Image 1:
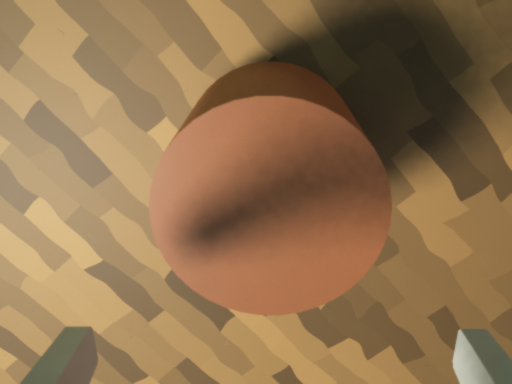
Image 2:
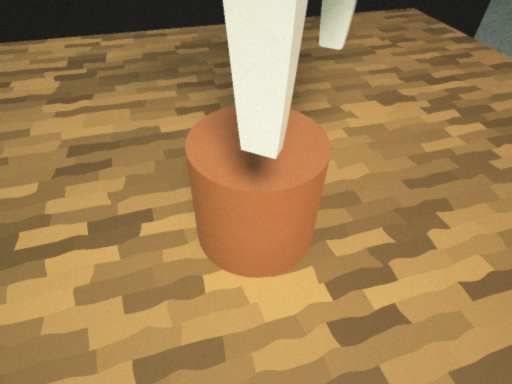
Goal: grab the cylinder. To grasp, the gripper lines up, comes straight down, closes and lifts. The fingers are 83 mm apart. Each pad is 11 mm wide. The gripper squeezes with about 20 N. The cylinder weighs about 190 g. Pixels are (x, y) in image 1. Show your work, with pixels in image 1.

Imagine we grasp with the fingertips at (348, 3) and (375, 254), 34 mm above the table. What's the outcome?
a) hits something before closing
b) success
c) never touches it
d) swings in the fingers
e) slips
Way in: clear.
The fingers overlap it by 28 mm from their tips.
They meet a corner or a slope.
That's too steep for friction to hold.
Answer: e
